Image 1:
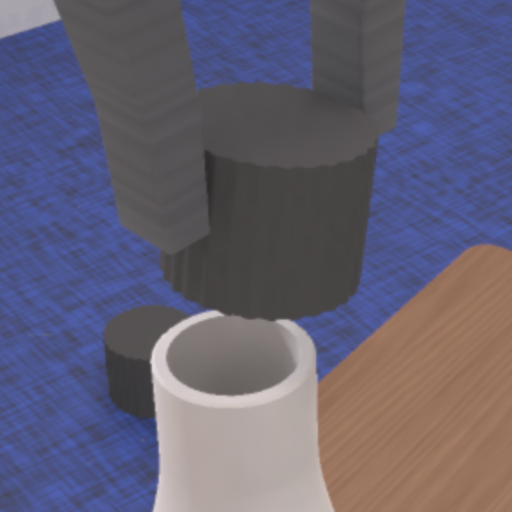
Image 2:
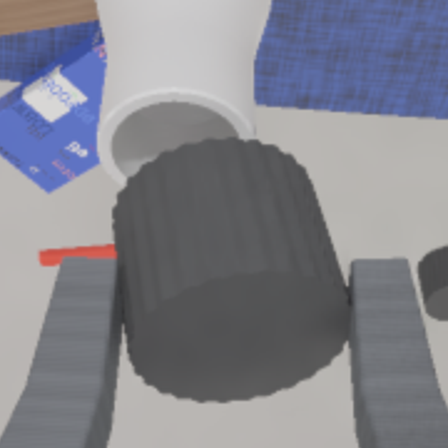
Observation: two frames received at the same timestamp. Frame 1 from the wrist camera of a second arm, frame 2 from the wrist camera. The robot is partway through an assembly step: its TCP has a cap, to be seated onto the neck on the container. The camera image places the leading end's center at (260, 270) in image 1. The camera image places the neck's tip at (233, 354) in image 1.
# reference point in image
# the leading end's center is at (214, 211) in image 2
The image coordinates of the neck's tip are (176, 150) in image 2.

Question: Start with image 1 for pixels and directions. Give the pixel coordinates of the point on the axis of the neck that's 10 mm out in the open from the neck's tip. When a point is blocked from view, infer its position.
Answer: (230, 304)
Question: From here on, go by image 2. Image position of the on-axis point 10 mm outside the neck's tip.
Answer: (174, 193)
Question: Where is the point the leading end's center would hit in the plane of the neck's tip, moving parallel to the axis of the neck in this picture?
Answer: (213, 152)
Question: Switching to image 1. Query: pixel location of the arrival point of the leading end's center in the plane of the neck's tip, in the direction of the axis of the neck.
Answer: (263, 338)
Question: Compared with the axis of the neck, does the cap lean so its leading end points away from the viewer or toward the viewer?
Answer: Toward
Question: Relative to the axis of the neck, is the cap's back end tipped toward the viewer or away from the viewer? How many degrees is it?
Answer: Away, 6°
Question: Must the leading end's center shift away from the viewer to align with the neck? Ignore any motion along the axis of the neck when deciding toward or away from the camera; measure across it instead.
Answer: No
